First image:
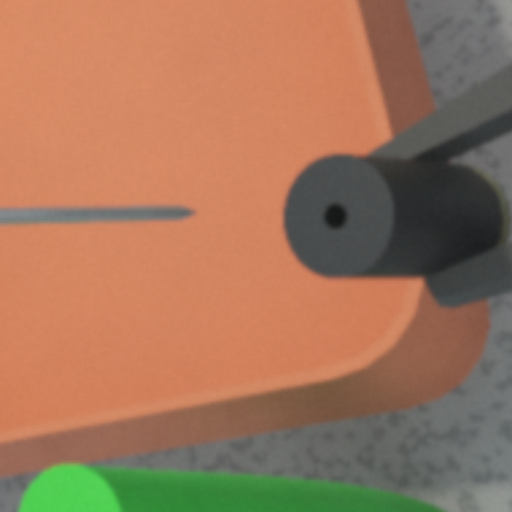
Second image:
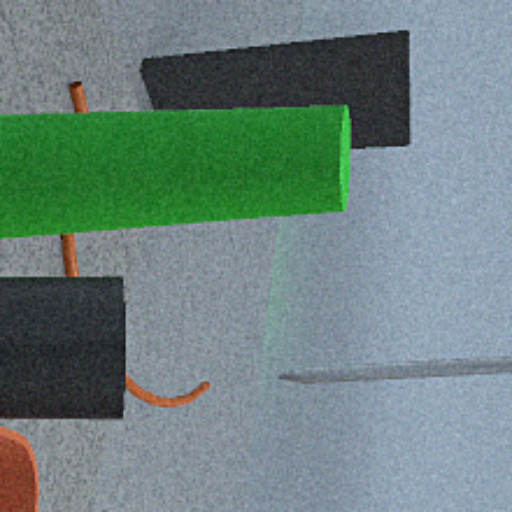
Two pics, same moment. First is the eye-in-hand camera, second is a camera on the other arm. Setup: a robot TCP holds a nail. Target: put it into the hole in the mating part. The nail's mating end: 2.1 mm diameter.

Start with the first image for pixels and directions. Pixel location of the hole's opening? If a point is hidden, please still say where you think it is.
(335, 216)
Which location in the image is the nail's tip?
(196, 212)
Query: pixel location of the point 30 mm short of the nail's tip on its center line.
(23, 215)
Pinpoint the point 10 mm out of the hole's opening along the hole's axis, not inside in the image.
(285, 214)
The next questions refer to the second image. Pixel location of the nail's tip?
(276, 376)
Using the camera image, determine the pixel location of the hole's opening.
(121, 347)
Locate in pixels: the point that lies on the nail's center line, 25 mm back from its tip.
(492, 365)
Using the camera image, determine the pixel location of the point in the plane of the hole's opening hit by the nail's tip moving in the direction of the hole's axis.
(118, 376)
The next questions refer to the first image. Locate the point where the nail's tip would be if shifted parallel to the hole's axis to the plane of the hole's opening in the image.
(293, 216)
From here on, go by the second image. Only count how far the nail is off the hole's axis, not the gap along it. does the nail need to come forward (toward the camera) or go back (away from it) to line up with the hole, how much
forward, 5.8 mm
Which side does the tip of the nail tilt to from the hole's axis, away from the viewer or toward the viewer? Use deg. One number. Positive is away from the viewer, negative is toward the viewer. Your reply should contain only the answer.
1
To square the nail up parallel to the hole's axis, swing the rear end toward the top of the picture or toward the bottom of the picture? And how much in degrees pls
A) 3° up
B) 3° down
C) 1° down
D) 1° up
B
